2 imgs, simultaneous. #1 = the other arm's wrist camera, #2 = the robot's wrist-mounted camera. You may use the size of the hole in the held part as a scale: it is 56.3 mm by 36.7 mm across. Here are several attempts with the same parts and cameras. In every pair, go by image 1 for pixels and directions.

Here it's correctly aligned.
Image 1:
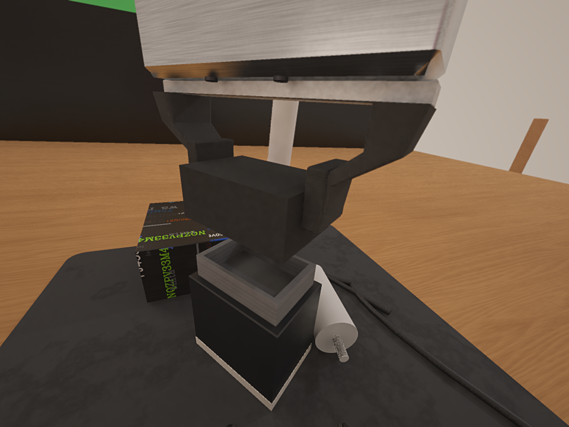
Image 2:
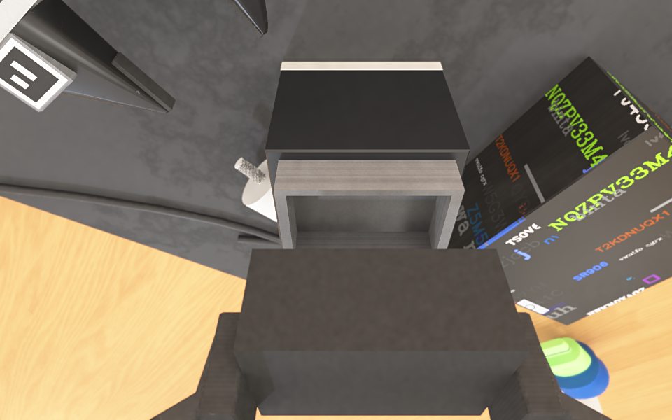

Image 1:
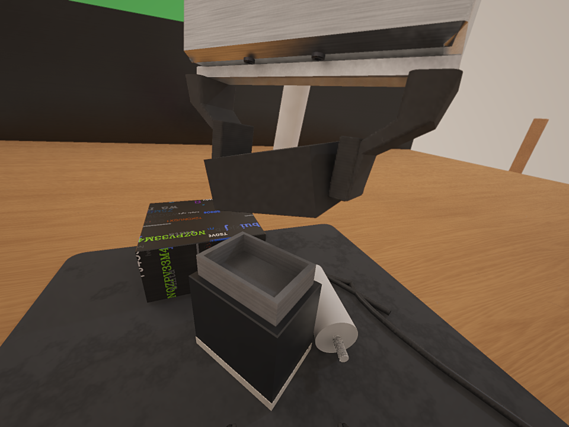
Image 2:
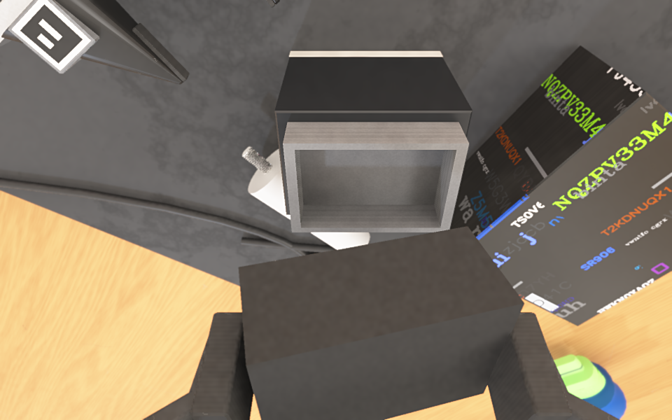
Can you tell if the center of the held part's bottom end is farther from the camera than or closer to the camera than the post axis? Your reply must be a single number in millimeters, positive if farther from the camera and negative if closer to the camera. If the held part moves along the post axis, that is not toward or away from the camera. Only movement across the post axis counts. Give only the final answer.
7.0
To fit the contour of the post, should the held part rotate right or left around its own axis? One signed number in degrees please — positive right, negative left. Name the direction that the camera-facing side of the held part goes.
0
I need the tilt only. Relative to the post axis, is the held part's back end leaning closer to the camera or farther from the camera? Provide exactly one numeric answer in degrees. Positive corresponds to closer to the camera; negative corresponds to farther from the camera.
-9
